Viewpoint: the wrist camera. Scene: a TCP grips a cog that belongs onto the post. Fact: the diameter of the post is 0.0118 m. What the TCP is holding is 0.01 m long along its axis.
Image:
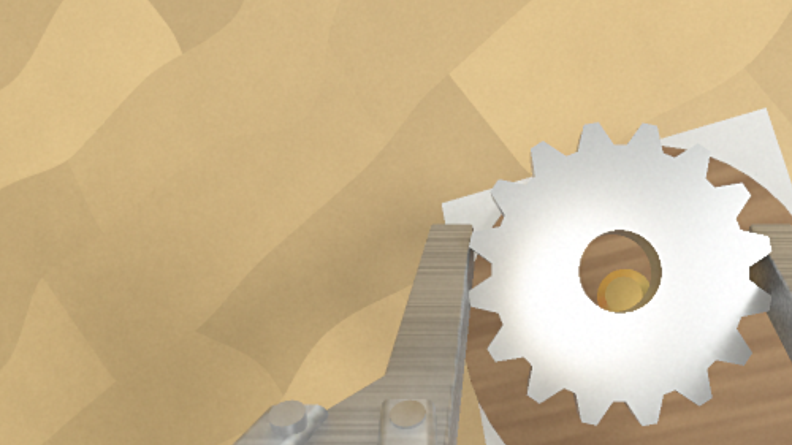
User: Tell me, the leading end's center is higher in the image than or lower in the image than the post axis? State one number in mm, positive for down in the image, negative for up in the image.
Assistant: -2.3
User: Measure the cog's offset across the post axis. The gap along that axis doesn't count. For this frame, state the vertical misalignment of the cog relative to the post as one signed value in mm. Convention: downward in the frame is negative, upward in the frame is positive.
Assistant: +2.3 mm
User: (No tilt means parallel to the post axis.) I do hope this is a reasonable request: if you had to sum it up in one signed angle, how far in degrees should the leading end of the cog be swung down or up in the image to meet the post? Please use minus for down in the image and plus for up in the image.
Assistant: -8°
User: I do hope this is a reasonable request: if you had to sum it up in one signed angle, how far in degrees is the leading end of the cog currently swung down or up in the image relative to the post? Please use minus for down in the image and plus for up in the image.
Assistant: +8°
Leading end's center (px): [612, 273]
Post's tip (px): [623, 294]
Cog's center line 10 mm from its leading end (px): [620, 271]
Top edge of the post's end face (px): [622, 276]
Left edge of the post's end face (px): [605, 295]
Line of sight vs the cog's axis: 8 deg
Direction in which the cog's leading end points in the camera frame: [0.00, 0.08, 1.00]
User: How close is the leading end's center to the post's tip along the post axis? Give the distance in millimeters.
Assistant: Can't tell exactly from nearly end-on: roughly 7 to 23 mm. A side view would settle it.
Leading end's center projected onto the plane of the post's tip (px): [620, 284]
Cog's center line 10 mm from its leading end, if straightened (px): [604, 263]
